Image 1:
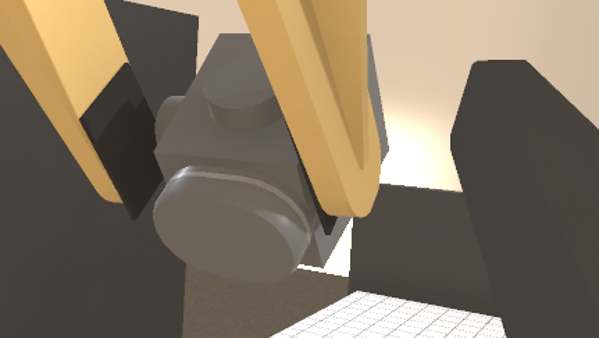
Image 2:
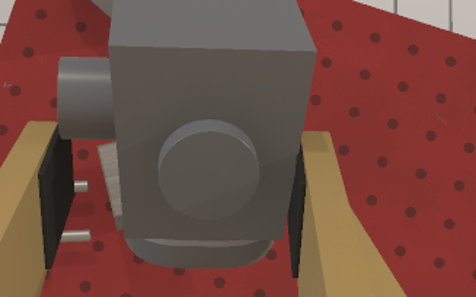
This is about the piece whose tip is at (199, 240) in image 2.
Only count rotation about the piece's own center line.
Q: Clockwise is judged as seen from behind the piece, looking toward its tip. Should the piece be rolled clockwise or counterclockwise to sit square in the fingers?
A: clockwise
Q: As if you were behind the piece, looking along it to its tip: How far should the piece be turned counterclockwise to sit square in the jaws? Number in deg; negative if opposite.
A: -4.5
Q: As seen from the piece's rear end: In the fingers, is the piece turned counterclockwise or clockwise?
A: counterclockwise
